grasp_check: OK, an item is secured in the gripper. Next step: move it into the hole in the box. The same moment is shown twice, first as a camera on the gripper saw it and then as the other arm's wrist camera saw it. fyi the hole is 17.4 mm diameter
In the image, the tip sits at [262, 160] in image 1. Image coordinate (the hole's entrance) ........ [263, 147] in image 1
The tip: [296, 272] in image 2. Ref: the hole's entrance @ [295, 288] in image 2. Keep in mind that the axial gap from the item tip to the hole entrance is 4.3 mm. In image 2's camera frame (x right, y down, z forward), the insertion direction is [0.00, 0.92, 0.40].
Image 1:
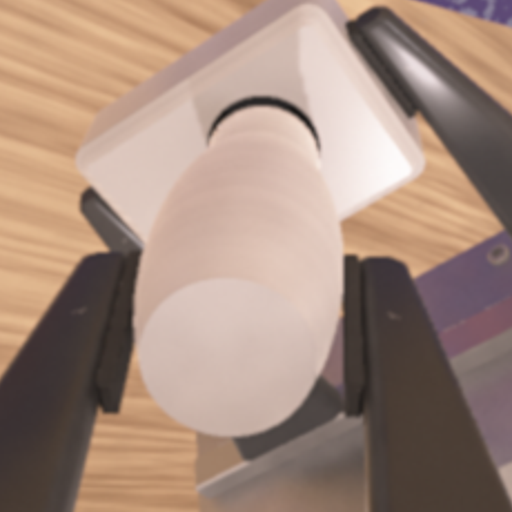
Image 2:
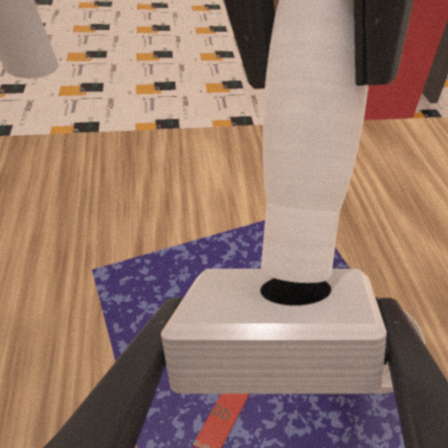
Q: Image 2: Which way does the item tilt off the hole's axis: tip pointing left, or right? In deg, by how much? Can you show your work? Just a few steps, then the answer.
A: Tip at [296, 272]
50 mm back along its center line: [321, 40]
If it were straight, that would be at [292, 28]
The difference has a component of 31.2 px right
At about 5.06 px/mm, that's 31.2 / 5.06 = 6.2 mm
Its tail end leans asin(6.2 / 50) = 7° that way, so its tip points left
Final answer: 7° left
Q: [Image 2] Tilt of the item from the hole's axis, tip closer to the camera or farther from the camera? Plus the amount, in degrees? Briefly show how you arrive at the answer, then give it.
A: If it were straight, the item would be seen about 67° from end-on
It's seen about 75° from end-on
Its tail end leans 75 - 67 = 8° farther from the camera, so its tip points closer to the camera
Final answer: 8° closer
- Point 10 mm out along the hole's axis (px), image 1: [260, 178]
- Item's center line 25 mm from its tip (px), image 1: [253, 214]
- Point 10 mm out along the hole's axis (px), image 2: [295, 250]
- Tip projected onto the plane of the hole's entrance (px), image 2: [296, 288]
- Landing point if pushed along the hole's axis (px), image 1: [264, 147]
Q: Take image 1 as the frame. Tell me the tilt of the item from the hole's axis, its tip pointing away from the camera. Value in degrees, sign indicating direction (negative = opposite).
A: 11
